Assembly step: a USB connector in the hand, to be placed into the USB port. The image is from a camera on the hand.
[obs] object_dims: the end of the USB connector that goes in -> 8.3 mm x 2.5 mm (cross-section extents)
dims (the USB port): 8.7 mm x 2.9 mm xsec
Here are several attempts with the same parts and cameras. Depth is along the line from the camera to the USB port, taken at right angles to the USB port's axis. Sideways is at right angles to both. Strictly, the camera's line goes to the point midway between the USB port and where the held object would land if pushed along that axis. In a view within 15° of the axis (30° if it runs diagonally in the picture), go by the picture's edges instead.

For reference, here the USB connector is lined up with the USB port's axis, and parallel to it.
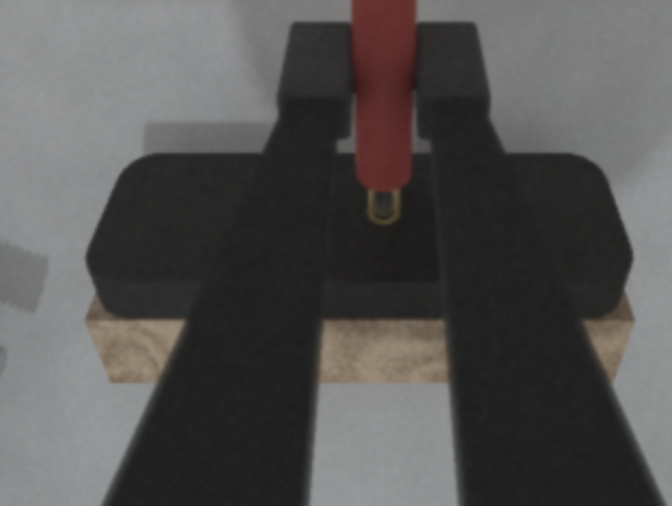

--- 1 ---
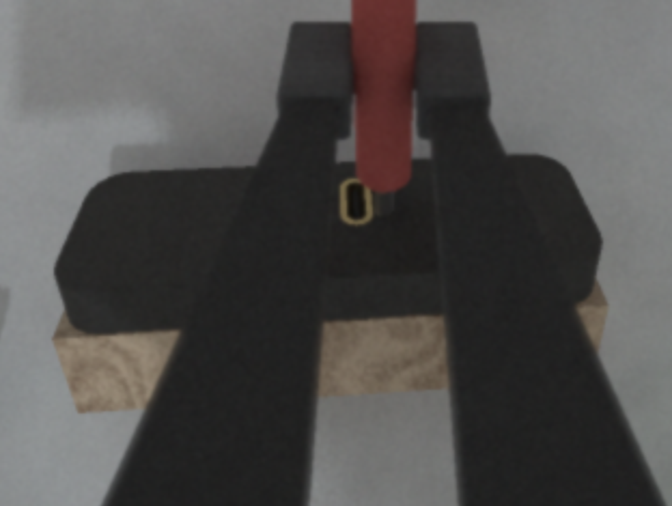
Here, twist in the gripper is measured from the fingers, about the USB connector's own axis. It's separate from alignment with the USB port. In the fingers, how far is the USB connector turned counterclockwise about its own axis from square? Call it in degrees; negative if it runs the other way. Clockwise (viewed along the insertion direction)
0
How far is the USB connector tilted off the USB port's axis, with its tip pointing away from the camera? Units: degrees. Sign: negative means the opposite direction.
6
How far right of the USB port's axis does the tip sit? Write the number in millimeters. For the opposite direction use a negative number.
4
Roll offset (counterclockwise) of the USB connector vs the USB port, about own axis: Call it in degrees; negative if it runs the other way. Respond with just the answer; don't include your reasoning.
-4
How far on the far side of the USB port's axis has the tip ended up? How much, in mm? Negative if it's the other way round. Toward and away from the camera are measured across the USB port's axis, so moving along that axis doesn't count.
-1
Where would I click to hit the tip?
(383,196)
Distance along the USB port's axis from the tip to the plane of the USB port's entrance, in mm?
1 mm

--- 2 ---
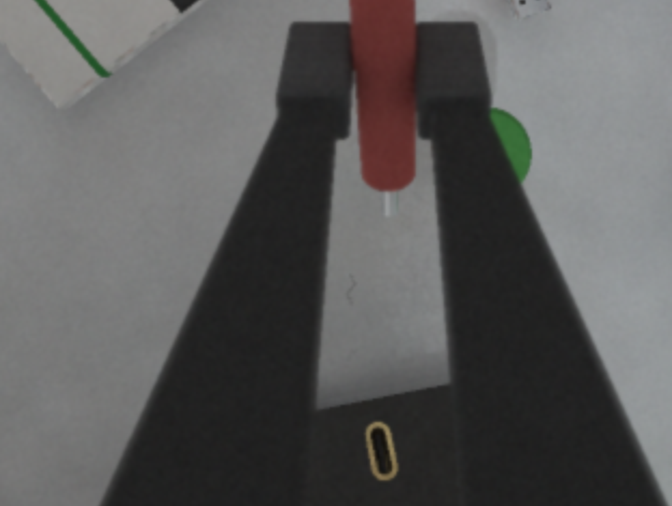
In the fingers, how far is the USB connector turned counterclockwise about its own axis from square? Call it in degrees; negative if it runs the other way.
3
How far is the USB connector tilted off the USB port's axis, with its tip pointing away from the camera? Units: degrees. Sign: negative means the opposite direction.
0
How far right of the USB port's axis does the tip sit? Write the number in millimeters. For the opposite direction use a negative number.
1
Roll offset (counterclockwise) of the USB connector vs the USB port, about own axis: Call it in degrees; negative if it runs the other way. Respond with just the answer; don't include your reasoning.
-9
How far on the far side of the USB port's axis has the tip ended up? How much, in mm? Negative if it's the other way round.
10
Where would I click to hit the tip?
(389,196)
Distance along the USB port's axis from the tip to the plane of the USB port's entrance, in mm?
55 mm

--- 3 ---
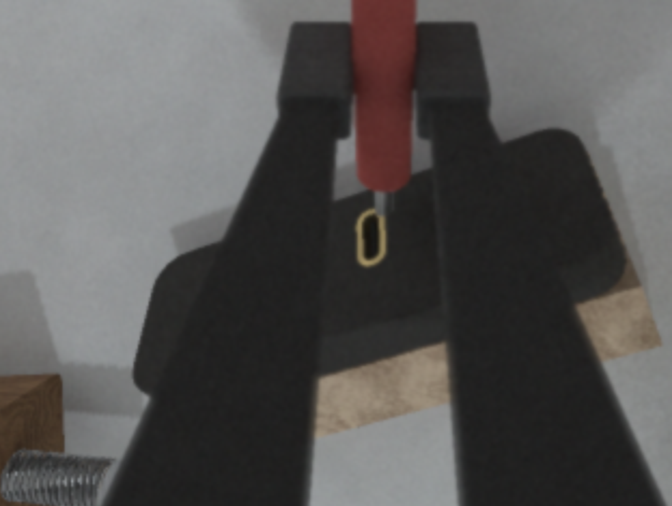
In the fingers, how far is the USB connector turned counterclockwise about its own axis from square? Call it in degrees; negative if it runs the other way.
0
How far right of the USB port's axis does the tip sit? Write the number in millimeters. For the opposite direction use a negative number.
5
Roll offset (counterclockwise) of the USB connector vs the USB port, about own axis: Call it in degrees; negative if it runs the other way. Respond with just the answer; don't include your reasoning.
-2
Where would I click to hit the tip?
(383,196)
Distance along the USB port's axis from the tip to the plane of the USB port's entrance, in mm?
5 mm

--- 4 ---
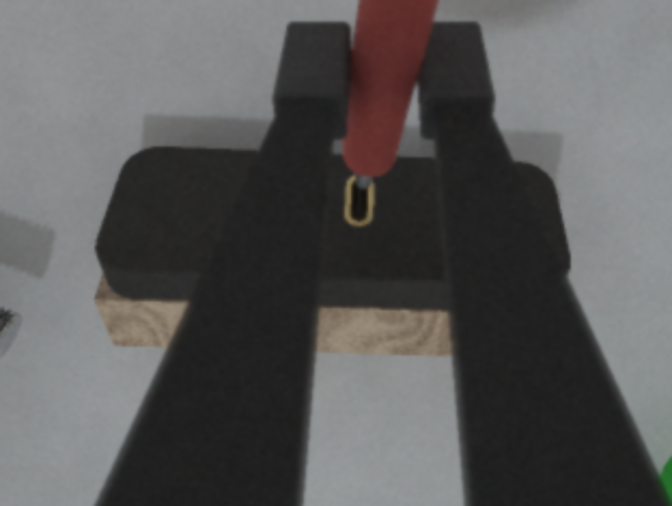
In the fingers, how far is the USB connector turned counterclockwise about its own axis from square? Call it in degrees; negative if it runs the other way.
5
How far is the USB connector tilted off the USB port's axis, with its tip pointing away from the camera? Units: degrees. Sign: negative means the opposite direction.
8
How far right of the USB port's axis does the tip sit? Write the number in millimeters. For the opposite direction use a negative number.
0
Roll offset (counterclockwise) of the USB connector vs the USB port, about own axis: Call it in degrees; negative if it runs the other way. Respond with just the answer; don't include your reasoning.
6
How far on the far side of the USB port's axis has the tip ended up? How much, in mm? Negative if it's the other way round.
-2
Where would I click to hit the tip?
(362,165)
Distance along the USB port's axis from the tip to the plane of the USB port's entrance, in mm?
11 mm

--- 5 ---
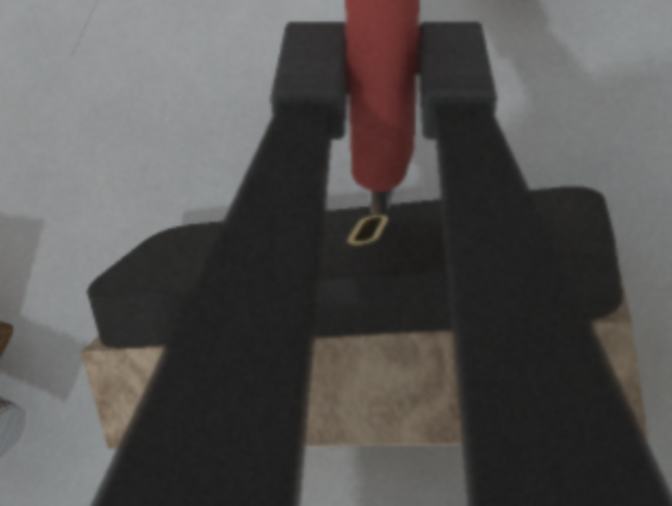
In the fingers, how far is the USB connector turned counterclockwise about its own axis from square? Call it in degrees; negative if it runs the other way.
-14
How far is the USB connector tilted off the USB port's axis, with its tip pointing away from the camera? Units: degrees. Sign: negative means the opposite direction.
28
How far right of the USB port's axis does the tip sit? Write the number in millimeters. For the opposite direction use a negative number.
3
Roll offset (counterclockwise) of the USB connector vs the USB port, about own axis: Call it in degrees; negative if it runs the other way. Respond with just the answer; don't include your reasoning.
-4
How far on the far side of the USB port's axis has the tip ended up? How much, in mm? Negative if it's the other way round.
0
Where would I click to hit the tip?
(383,196)
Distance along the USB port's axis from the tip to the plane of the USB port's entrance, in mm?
4 mm

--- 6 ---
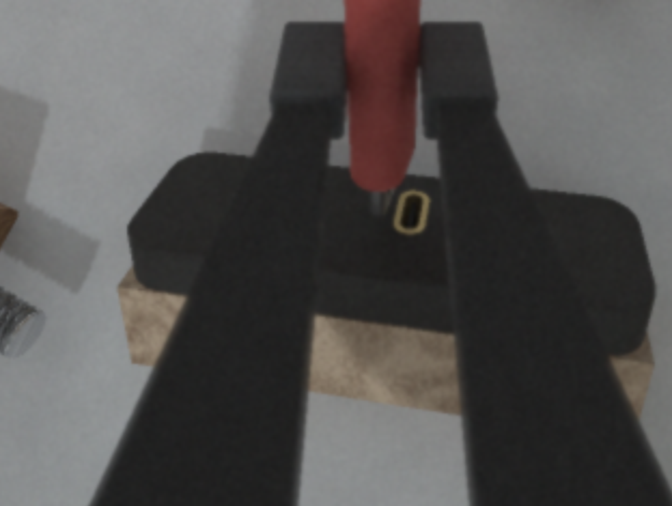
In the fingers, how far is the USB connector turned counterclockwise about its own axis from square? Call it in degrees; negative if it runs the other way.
-16
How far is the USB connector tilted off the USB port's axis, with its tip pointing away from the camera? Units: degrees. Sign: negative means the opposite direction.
10
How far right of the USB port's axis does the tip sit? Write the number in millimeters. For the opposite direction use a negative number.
-4
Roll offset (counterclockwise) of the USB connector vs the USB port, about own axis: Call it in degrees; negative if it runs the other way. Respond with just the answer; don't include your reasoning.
-7
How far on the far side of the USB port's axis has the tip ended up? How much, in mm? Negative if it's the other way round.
-2
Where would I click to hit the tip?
(383,196)
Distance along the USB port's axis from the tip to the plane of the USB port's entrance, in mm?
4 mm
